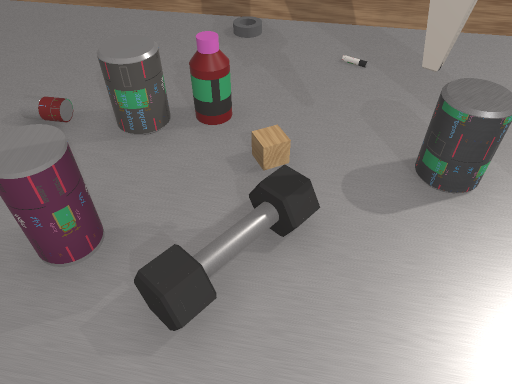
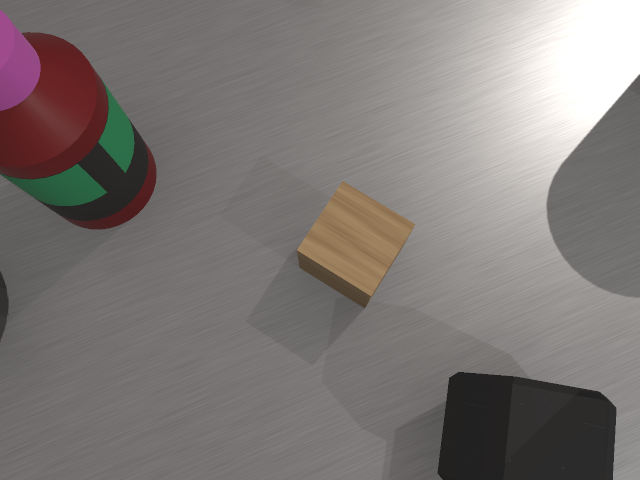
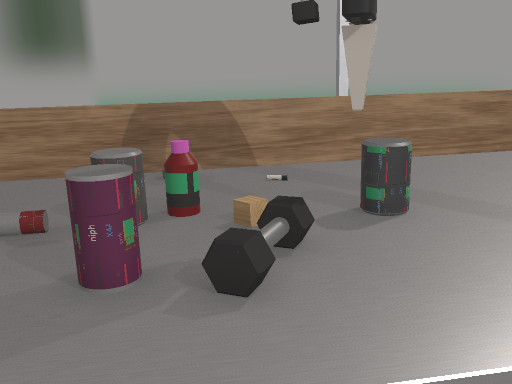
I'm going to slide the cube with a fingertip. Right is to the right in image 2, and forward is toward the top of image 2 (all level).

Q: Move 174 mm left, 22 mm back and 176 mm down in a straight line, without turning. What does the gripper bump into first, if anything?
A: The cube
